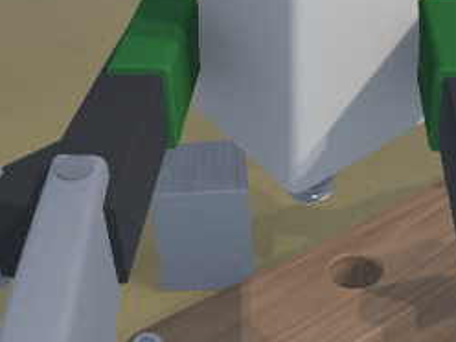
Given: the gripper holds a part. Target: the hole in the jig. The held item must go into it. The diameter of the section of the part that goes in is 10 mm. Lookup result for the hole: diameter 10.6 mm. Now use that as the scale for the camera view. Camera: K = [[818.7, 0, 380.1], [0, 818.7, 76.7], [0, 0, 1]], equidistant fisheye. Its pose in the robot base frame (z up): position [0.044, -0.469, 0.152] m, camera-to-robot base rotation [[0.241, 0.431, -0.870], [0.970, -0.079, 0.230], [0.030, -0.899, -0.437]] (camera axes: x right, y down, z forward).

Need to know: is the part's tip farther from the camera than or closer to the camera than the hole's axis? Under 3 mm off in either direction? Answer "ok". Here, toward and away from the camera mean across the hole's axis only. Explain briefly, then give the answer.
Bottom at (310, 186), hole at (354, 269)
Gap along the axis ≈ 14.3 mm
Pushed straight in, it lands at (311, 242)
Its miss has a component of 26.9 px farther from the camera
Scale that way ≈ 3.01 px/mm
Offset = 26.9 / 3.01 = 8.9 mm
Answer: farther

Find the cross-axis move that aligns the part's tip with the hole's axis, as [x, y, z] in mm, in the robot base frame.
[10.5, 7.0, 0.0]

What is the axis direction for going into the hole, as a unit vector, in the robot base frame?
[0.00, 0.00, -1.00]

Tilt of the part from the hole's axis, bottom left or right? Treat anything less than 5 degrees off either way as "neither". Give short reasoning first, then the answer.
Bottom at (310, 186)
30 mm back along its center line: (308, 66)
If it were straight, that would be at (308, 49)
The difference has a component of 0.9 px right
At about 5.54 px/mm, that's 0.9 / 5.54 = 0.2 mm
Its top leans asin(0.2 / 30) = 0° that way
Answer: neither

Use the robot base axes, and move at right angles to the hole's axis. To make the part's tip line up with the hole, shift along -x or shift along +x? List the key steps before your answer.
Move right ≈ 8.9 mm, along [0.19, 0.98, 0.00]
Move farther from the camera ≈ -9.0 mm, along [-0.98, 0.19, 0.00]
x: 8.9 × 0.19 + -9.0 × -0.98 = 10.5 mm
Answer: +x

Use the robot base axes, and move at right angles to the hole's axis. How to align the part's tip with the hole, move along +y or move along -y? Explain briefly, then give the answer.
Move right ≈ 8.9 mm, along [0.19, 0.98, 0.00]
Move farther from the camera ≈ -9.0 mm, along [-0.98, 0.19, 0.00]
y: 8.9 × 0.98 + -9.0 × 0.19 = 7.0 mm
Answer: +y

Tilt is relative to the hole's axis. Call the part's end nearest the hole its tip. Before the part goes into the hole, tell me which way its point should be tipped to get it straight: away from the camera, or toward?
Toward

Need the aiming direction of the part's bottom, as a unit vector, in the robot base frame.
[-0.20, 0.03, -0.98]

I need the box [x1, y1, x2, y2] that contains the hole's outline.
[328, 253, 380, 286]

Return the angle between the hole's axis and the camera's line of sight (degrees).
51 degrees

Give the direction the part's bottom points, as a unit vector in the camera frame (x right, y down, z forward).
[-0.05, 0.79, 0.61]

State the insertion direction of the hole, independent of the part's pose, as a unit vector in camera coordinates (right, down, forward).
[-0.03, 0.90, 0.44]
